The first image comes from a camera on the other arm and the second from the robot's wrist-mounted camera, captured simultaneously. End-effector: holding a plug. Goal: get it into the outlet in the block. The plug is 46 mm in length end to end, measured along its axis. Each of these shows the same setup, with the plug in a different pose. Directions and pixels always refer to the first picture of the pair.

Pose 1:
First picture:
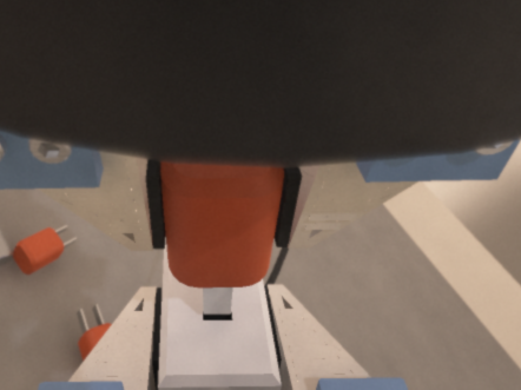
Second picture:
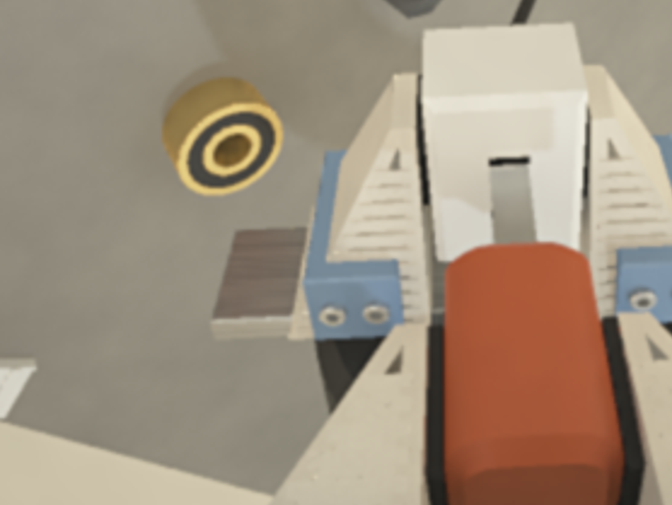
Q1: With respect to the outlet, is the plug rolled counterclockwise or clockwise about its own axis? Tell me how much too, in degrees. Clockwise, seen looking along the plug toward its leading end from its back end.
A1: 0°
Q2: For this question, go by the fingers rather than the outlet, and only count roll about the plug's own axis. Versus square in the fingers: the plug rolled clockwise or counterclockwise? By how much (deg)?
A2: 0°
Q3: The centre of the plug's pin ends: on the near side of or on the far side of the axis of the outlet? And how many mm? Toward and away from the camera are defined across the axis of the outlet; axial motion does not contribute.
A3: far side, 0.1 mm
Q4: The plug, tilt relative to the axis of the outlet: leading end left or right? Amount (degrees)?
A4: 0°
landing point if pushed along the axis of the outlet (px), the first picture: [214, 289]
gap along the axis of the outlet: 1.8 mm

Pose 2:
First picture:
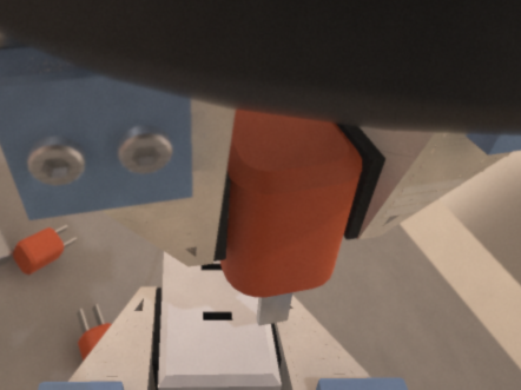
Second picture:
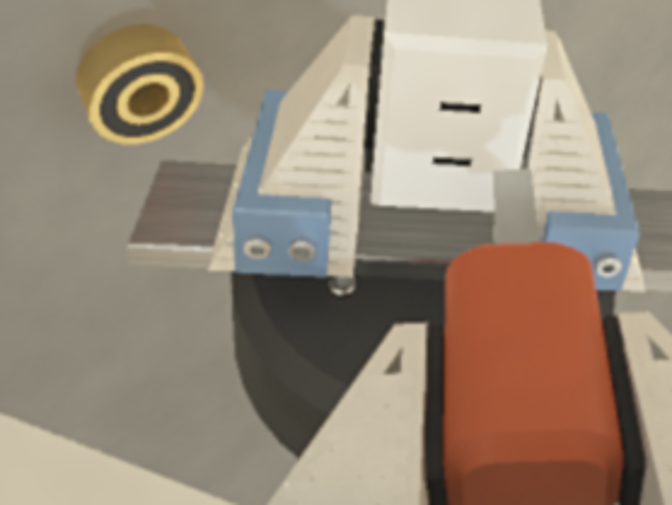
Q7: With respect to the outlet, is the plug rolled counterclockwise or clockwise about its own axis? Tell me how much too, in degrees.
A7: counterclockwise, 9°
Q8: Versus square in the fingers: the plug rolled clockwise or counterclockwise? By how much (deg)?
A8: 0°
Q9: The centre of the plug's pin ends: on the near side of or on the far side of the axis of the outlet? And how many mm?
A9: near side, 3.4 mm
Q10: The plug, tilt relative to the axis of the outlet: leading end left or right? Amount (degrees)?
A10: right, 1°
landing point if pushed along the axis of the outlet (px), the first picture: [259, 311]
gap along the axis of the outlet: 8.1 mm
